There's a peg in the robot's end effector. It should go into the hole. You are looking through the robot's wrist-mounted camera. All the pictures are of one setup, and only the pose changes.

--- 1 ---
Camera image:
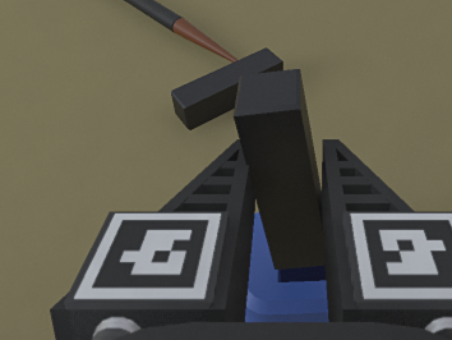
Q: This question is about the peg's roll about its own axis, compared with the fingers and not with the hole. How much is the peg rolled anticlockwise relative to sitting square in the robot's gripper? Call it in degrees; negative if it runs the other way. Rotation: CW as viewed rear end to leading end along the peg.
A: 0

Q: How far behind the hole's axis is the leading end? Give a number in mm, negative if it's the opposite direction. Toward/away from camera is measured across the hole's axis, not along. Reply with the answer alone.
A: -3

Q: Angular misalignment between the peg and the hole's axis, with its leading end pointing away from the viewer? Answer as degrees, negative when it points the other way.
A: -5
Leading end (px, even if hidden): (302, 245)

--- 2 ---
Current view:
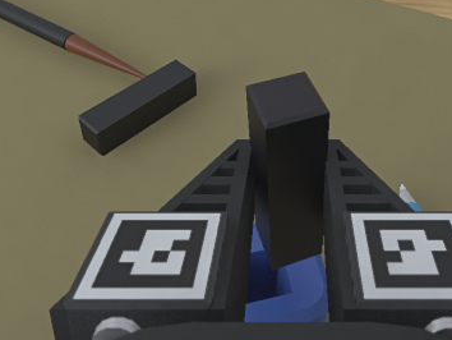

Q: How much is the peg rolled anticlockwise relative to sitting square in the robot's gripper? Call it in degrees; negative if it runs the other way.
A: 20

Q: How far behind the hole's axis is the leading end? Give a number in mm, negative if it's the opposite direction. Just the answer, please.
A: 2

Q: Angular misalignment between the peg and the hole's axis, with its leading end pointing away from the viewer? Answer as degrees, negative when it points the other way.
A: 0
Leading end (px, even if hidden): (288, 241)

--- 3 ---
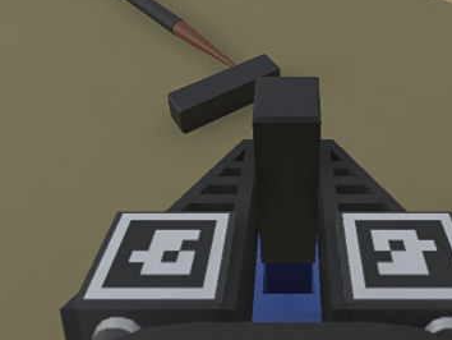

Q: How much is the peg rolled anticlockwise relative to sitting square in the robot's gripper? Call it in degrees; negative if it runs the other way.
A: 0

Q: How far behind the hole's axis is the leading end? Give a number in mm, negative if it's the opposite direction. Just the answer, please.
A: 0

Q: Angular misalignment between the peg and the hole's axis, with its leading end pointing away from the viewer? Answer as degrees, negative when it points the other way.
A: 0
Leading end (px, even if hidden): (288, 241)

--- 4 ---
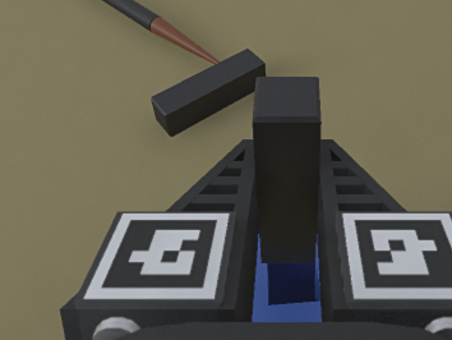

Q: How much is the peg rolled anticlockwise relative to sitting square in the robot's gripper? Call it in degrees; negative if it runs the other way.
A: 0

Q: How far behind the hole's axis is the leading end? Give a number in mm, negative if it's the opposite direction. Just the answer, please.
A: 3

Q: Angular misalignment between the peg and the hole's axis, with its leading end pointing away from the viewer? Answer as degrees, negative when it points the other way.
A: -3
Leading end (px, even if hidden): (288, 241)

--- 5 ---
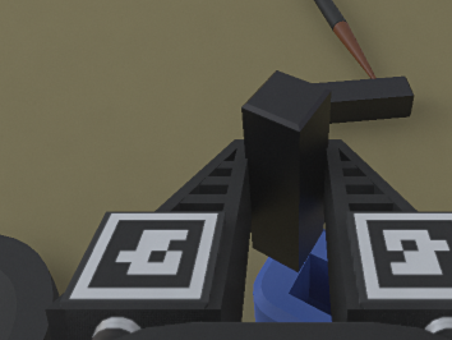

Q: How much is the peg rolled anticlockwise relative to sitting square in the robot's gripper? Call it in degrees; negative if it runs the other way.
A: -30

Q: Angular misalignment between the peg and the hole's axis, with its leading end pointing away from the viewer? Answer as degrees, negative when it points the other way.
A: 0
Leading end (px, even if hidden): (288, 241)

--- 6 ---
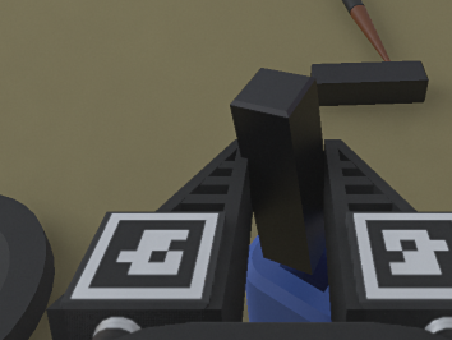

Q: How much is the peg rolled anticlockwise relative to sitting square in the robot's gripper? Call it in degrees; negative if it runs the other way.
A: -25

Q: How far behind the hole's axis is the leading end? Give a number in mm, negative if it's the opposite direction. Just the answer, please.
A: -2

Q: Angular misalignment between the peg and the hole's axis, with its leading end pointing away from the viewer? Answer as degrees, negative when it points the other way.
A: -4
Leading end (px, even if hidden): (299, 246)

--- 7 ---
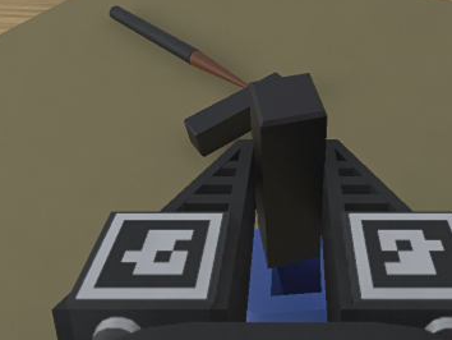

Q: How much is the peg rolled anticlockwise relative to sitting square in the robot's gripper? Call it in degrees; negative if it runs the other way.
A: 14

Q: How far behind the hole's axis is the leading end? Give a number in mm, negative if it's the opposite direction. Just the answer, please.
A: -1

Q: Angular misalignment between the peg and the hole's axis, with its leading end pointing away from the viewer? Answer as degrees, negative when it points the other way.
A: 5
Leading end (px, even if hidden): (288, 241)

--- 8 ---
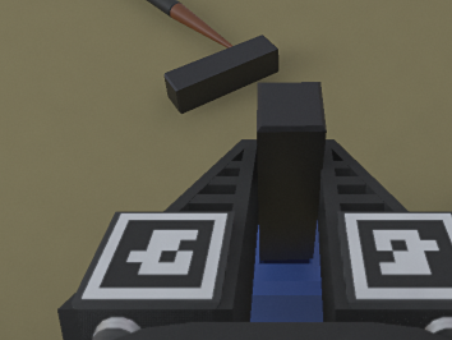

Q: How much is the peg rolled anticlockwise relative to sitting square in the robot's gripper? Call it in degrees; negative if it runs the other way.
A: 3

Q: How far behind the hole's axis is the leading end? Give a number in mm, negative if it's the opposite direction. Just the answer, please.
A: -1

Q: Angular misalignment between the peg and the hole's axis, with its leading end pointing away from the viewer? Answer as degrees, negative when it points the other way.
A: 4
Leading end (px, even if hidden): (285, 236)
